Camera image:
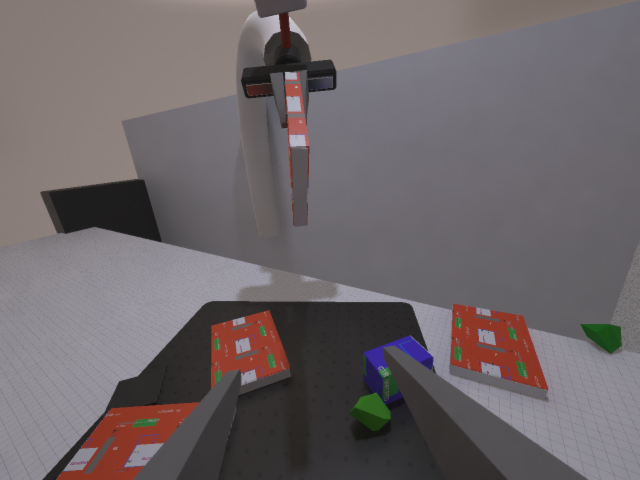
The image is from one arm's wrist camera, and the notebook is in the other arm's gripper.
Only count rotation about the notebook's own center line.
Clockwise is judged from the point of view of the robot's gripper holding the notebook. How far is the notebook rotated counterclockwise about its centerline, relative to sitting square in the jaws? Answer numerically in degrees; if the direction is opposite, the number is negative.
+5.7

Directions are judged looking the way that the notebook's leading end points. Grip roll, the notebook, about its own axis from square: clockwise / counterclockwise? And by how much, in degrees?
counterclockwise, 5.7°

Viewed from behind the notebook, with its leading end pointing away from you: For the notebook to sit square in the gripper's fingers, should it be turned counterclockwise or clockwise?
clockwise

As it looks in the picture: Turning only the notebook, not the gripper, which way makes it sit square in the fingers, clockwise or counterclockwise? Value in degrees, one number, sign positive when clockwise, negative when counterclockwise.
-5.7
